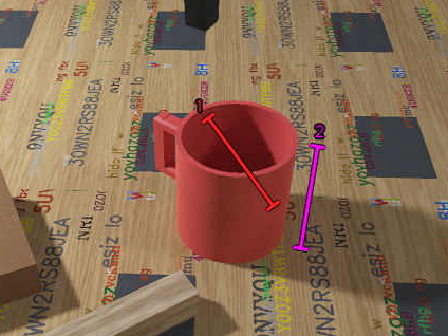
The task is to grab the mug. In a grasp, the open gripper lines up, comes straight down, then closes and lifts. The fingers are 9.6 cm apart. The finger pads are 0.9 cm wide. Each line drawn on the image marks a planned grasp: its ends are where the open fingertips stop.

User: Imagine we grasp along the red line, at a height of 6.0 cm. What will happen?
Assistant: It's held firmly, and lifts cleanly.
